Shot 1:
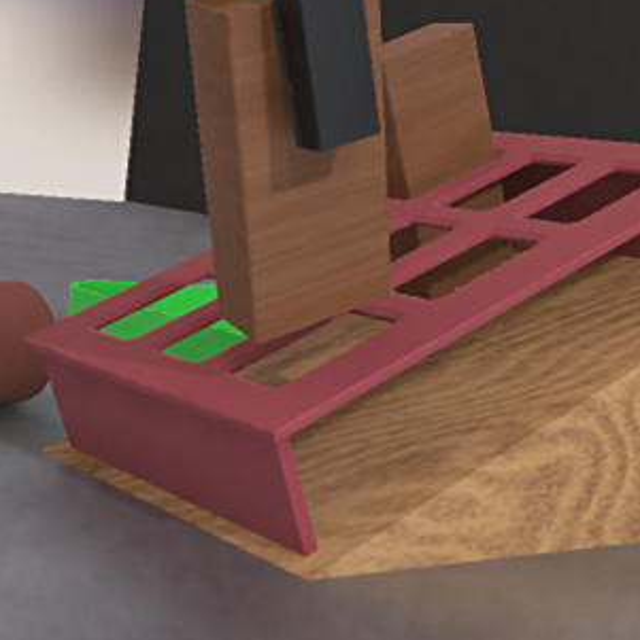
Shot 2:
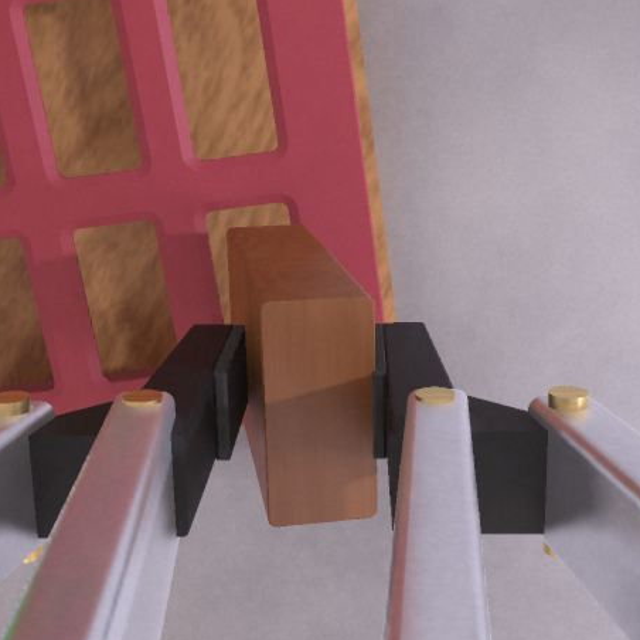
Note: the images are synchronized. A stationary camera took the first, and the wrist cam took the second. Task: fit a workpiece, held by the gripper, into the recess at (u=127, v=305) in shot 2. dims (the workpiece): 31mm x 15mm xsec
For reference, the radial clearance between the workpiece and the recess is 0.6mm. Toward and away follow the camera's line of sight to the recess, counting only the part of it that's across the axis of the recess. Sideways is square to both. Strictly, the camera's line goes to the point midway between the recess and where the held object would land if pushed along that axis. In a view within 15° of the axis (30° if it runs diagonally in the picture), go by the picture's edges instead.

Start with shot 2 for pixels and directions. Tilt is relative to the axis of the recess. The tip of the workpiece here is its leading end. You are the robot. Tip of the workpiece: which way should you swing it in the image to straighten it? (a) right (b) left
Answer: a

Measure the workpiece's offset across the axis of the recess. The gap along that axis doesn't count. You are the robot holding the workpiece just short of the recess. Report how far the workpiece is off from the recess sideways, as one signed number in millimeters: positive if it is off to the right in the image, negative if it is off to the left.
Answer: +25.2 mm

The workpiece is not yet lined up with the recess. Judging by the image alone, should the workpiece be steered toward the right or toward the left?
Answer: Toward the left

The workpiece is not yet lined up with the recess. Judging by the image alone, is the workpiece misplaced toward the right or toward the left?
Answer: Toward the right

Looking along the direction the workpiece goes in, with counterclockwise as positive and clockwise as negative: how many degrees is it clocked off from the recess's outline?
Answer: -7°

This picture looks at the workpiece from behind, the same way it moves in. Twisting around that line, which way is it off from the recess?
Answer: Clockwise.

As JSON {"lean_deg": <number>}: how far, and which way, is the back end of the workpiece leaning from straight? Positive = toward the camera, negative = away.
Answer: {"lean_deg": 8}

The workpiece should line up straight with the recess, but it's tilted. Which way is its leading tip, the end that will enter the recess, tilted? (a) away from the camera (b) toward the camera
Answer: a

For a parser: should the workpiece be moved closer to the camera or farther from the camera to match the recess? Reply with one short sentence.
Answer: It should be moved farther from the camera.

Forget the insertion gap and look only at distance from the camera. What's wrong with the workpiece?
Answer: Too close to the camera.
